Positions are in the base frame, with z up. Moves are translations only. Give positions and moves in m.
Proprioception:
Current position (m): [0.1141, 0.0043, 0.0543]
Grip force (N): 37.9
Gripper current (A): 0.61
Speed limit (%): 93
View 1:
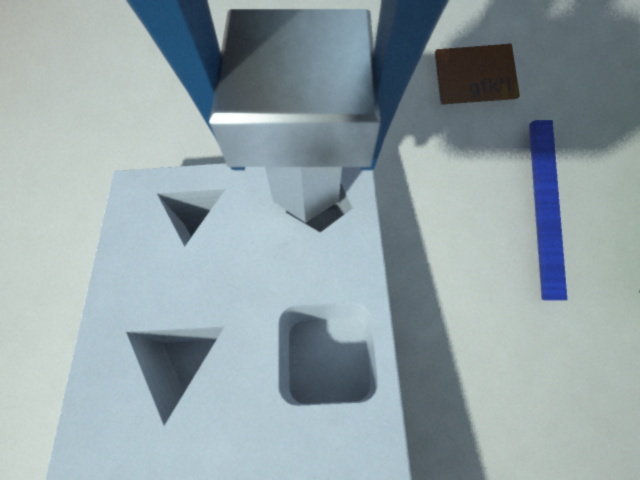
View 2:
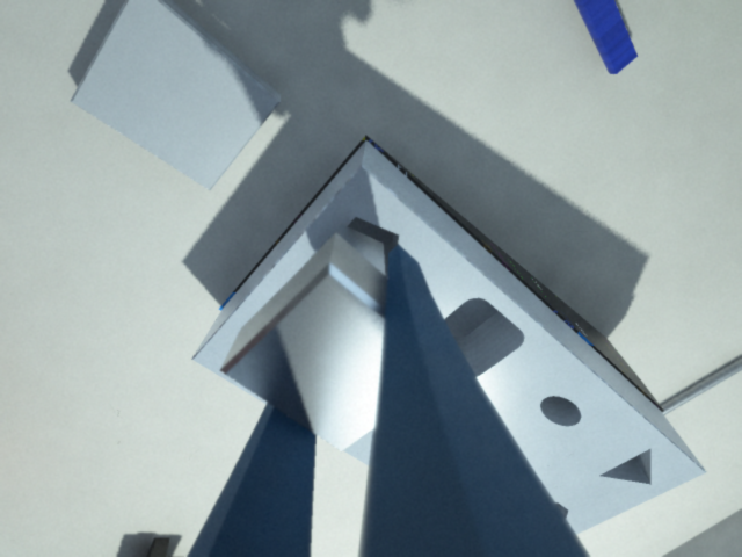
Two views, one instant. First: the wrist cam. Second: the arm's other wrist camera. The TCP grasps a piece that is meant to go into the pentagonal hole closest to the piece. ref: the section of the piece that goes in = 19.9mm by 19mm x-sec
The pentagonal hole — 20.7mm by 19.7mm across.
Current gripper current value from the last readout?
0.61 A
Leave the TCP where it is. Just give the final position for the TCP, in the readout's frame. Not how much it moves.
[0.1141, 0.0043, 0.0543]
